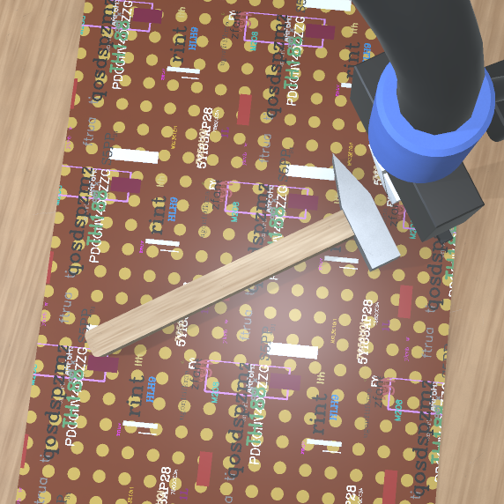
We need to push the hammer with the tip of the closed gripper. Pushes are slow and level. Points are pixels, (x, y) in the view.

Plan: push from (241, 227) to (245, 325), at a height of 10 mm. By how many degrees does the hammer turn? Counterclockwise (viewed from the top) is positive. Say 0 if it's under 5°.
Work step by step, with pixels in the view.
In the view, it goes mostly down.
The center of mass is at (344, 229).
The push's line passes left of the center of mass.
Pushing down, left of the center of mass, turns it counterclockwise.
Answer: 28
